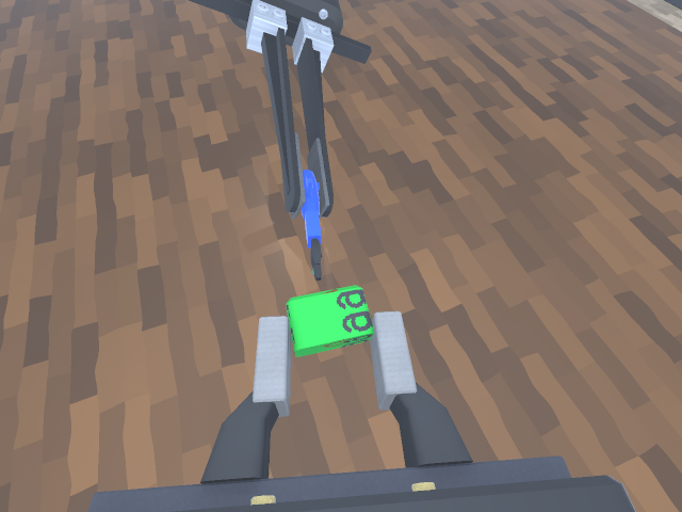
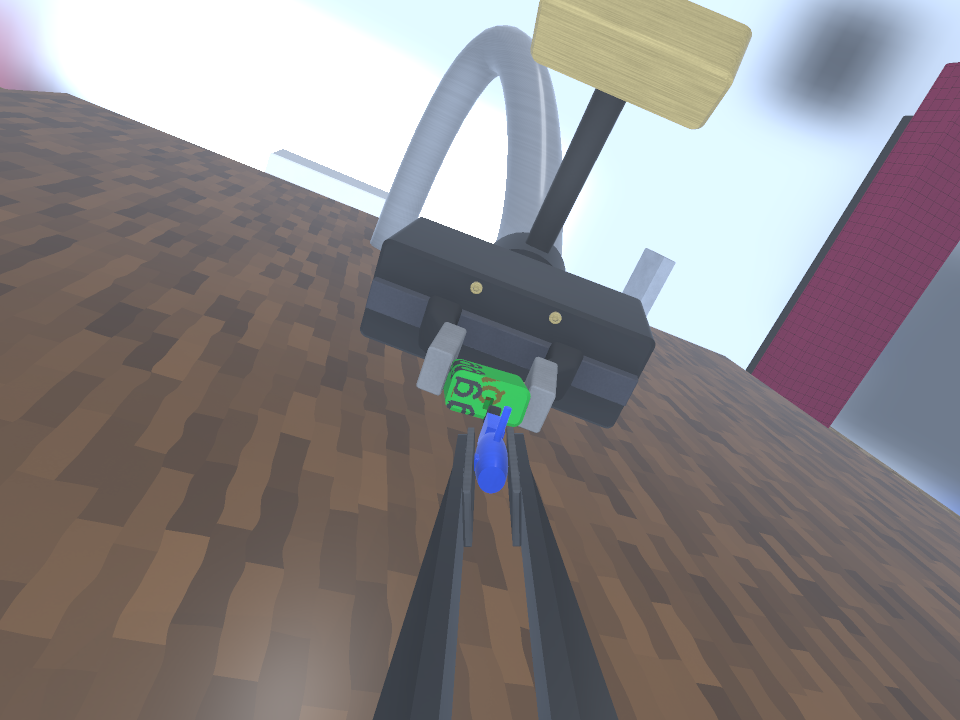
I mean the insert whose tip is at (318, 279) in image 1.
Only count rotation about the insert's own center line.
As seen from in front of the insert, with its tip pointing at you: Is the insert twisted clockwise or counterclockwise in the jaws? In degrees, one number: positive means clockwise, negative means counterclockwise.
-19
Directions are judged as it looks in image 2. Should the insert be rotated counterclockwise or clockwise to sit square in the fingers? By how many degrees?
counterclockwise, 19 degrees
